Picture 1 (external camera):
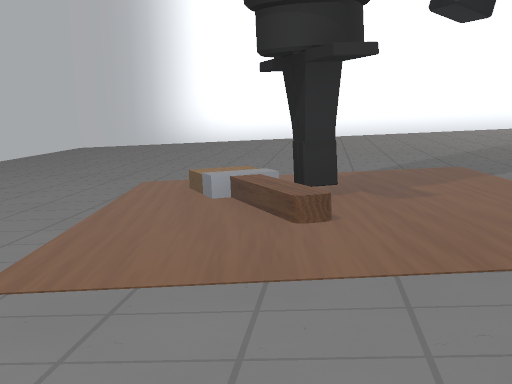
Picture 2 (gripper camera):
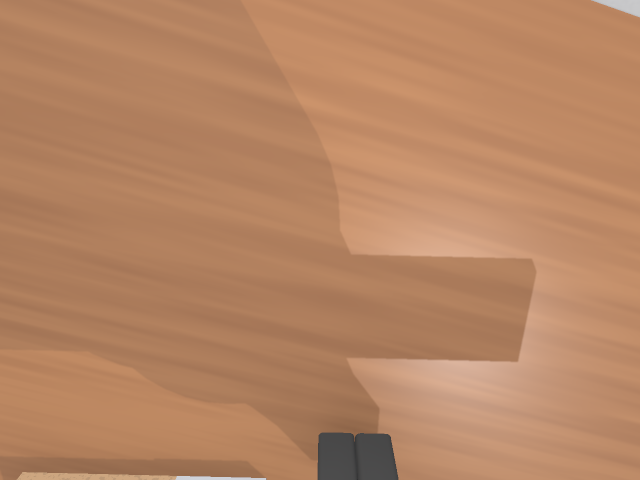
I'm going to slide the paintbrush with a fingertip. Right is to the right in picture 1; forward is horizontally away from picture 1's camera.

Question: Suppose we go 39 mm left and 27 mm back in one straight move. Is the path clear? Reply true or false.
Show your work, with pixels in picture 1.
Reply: Path of the gripper's tip: [315, 184] to [244, 193]
Height above the table: 6 mm to 6 mm
After 16 mm, a finger hits the paintbrush at [279, 178].
Answer: false
